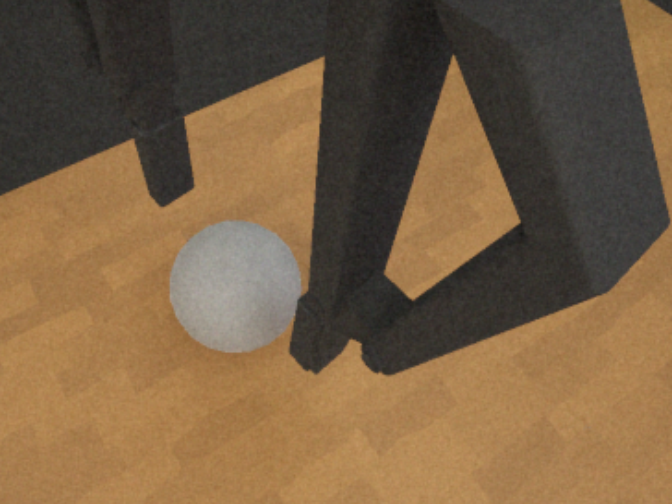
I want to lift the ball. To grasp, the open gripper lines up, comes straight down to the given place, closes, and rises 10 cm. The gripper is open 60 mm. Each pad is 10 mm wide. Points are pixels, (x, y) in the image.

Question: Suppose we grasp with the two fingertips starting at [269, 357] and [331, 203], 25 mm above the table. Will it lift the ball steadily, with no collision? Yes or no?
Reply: No
